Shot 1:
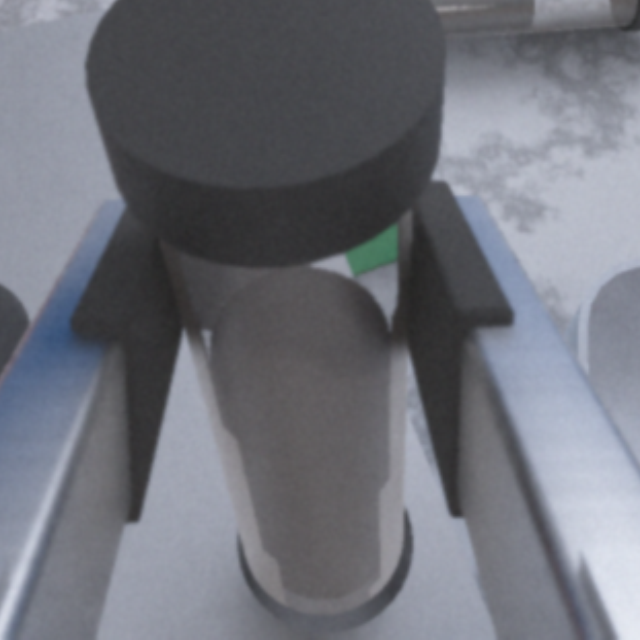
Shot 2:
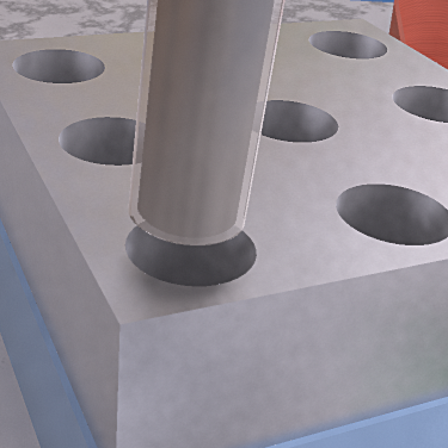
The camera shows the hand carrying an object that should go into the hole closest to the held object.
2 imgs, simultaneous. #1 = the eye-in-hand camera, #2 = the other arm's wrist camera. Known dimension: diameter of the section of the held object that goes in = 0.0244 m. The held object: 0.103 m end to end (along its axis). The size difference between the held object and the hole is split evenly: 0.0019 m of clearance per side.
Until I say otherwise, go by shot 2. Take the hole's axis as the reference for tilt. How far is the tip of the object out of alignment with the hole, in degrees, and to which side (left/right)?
3 degrees, left
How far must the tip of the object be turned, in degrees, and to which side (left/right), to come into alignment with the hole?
3 degrees, right
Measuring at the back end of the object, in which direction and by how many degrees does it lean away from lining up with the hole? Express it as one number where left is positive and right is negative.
-3°
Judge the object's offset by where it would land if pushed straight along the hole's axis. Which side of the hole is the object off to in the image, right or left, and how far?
Left, 1.6 mm
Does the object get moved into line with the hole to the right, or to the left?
right
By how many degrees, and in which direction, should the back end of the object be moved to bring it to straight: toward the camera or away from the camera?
4°, toward the camera
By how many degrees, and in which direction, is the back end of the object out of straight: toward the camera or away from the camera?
4°, away from the camera
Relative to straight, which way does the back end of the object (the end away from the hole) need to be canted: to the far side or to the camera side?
Camera side
